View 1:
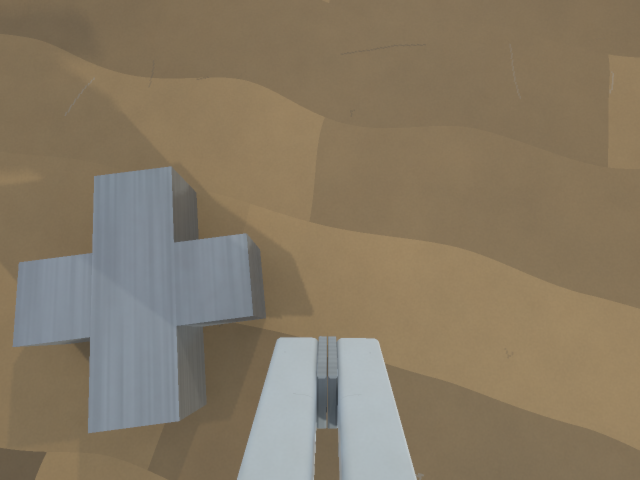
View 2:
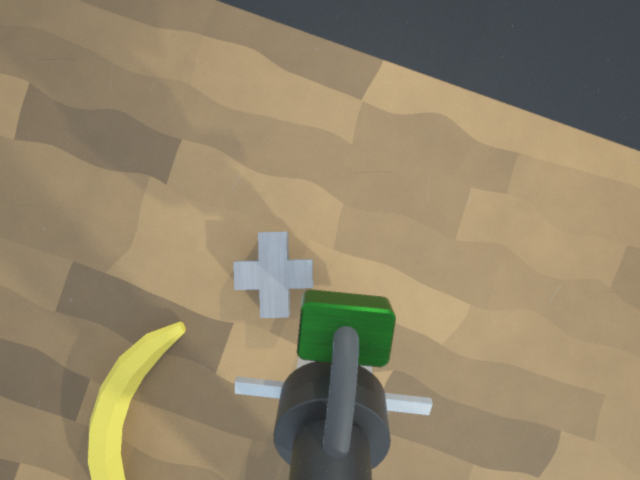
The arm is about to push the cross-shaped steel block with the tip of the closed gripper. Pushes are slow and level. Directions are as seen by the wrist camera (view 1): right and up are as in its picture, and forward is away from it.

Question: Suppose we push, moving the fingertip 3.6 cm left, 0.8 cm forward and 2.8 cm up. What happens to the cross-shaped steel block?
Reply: It slides, and turns counterclockwise by about 30° (seen from above).

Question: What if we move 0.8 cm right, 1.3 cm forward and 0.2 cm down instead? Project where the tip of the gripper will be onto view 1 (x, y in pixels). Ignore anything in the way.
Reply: (350, 350)
